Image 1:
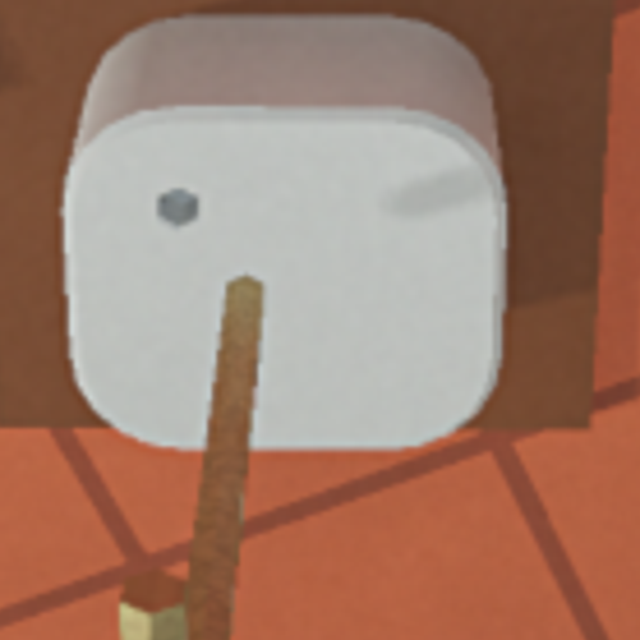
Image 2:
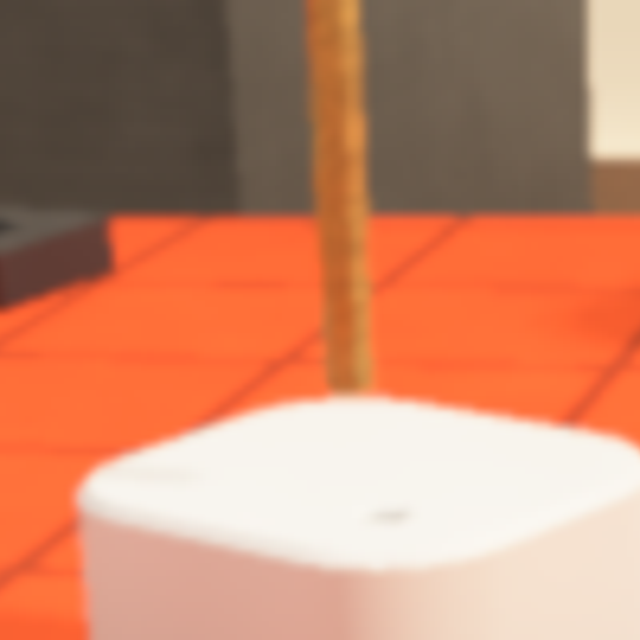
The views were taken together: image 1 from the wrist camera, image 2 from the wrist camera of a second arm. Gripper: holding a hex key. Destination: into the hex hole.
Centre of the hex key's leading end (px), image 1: (245, 291)
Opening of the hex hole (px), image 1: (179, 209)
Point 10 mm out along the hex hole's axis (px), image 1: (171, 261)
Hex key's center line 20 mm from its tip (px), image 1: (231, 410)
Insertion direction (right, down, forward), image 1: [0.00, -0.41, 0.91]
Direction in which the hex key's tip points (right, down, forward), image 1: [0.02, -0.41, 0.91]
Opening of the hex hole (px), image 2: (384, 514)
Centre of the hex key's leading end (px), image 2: (349, 390)
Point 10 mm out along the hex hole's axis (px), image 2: (377, 395)
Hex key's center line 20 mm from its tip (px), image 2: (339, 152)
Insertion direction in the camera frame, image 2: [0.06, 0.95, 0.31]
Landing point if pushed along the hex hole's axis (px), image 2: (354, 489)
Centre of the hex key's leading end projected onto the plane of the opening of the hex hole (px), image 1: (249, 246)
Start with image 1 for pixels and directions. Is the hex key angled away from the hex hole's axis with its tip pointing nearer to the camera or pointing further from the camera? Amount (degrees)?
0.1° further
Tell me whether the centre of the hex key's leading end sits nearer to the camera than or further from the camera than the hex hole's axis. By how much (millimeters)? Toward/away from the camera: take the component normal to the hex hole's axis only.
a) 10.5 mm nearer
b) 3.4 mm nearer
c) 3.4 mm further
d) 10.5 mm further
c
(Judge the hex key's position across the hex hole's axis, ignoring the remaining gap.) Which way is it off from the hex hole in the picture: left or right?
Right
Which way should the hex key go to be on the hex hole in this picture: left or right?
left
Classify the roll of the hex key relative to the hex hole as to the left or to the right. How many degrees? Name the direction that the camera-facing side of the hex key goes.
Can't tell exactly from this view: somewhere between 7.0° left and 22.0° right. I'd look again from closer, or from another side.
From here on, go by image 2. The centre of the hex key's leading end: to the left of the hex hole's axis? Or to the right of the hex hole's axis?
Left
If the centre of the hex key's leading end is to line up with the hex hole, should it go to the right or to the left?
Right
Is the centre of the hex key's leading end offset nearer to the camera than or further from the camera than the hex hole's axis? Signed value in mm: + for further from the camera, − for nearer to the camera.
7.7
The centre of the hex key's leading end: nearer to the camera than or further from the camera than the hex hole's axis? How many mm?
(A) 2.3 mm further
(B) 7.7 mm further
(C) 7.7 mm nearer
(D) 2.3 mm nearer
B
